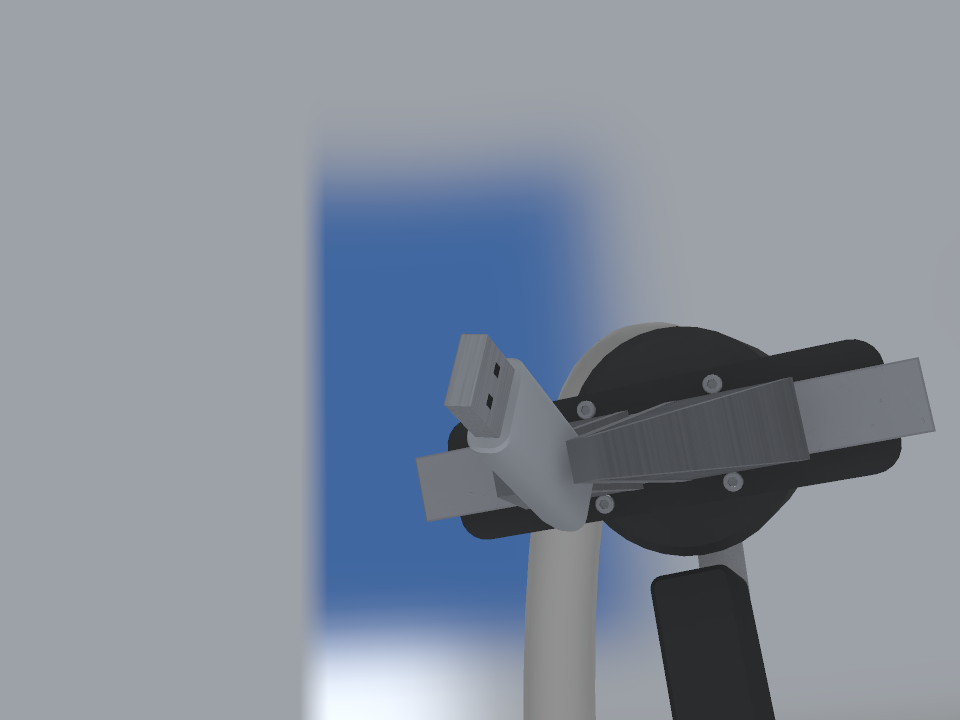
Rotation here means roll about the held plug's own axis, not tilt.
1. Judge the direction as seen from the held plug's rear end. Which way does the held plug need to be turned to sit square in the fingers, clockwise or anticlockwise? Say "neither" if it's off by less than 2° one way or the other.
Clockwise

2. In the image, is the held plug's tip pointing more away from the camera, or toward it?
Toward
